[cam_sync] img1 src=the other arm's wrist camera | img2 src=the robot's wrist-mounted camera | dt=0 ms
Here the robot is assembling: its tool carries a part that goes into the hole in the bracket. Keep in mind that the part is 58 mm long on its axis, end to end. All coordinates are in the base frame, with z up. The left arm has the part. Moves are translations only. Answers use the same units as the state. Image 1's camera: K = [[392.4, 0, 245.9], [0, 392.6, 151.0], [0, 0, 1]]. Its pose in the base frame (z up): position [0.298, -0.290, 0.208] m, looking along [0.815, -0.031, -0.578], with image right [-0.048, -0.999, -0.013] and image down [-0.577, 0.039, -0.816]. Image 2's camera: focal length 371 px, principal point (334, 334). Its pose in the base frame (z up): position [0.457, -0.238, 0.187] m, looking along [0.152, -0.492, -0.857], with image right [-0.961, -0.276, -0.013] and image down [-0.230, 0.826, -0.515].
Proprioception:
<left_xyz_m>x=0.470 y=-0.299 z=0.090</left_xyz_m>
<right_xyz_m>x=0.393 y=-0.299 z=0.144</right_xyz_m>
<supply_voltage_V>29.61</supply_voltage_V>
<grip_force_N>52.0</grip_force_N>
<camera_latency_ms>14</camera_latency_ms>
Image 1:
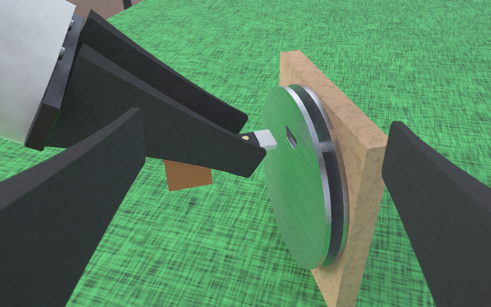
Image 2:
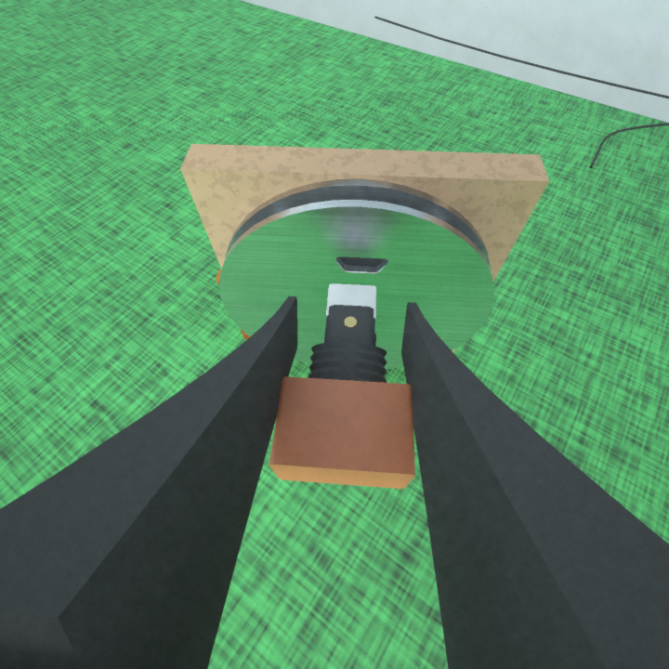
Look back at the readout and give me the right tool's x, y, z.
x=0.393 y=-0.299 z=0.144
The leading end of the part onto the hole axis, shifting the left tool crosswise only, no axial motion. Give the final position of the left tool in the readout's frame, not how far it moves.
x=0.468 y=-0.300 z=0.091
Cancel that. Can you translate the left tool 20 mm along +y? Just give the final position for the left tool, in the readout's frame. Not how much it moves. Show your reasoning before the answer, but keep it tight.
Now at x=0.470 y=-0.299 z=0.090
Move by x=0.000 y=0.020 z=0.000
x: 0.470 + 0.000 = 0.470
y: -0.299 + 0.020 = -0.279
z: 0.090 + 0.000 = 0.090
Final answer: x=0.470 y=-0.279 z=0.090
